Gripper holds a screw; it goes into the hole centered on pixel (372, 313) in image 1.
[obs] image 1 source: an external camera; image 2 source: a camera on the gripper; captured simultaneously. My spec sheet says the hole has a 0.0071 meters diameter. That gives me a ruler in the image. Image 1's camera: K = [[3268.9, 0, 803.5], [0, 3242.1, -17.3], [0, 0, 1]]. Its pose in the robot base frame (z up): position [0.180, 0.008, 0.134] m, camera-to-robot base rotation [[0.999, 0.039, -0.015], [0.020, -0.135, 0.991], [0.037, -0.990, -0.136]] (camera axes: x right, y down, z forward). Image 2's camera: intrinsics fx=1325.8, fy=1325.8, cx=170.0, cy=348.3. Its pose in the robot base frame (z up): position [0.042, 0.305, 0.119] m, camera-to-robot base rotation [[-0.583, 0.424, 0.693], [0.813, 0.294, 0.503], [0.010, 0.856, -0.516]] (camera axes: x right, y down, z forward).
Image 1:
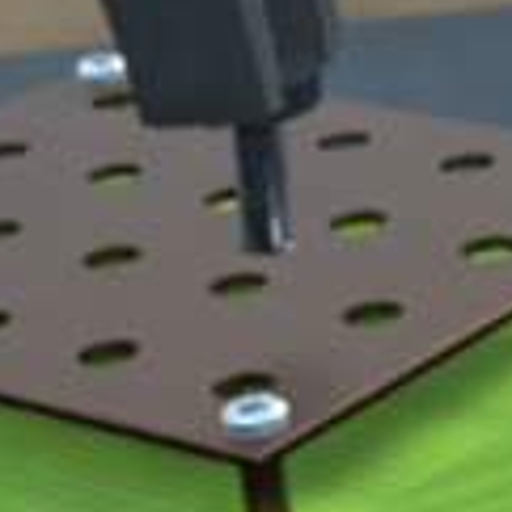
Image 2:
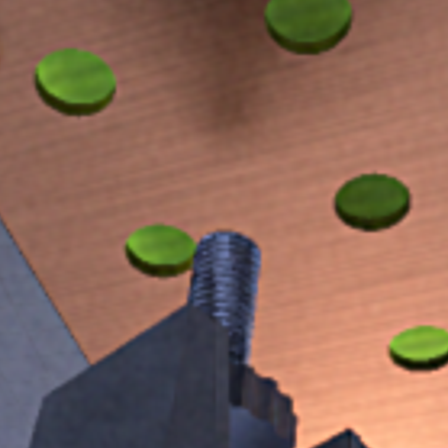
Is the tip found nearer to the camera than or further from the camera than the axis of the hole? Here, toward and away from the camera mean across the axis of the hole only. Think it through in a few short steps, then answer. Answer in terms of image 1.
Image 1: tip at [265, 247], hole at [372, 313]
Image 2: tip at [228, 252], hole at [161, 251]
Let g be the gap along the axis, d the offset away from image 1's camera, and s the offset to the right in image 1
s ≈ -10.7 mm
In image 1 it looks 9.1 mm out along the axis: 0.92 g + 0.39 d + 0.01 s = 9.1
In image 2 it looks 5.8 mm across the axis (right is positive): 0.94 d - 0.33 s = 5.8
Solving: g = 9.0 mm, d = 2.4 mm
=> further

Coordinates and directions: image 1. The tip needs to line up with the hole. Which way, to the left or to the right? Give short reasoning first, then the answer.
Tip at [265, 247], hole at [372, 313]
Gap along the axis ≈ 9.0 mm
Pushed straight in, it lands at [276, 320]
Its miss has a component of 96.1 px to the left
Scale that way ≈ 8.99 px/mm
Offset = 96.1 / 8.99 = 10.7 mm
=> right

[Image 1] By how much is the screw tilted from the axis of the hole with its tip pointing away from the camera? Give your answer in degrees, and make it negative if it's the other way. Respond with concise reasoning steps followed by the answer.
If it were straight, the screw would be seen about 69° from end-on
It's seen about 67° from end-on
Its tail end leans 69 - 67 = 2° nearer to the camera, so its tip points further from the camera
=> 2
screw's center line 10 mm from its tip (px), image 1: [260, 164]
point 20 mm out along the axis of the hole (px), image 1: [350, 149]
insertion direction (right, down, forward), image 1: [0.08, 0.95, 0.31]
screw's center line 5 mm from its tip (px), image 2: [222, 295]
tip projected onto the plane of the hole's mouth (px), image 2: [231, 185]
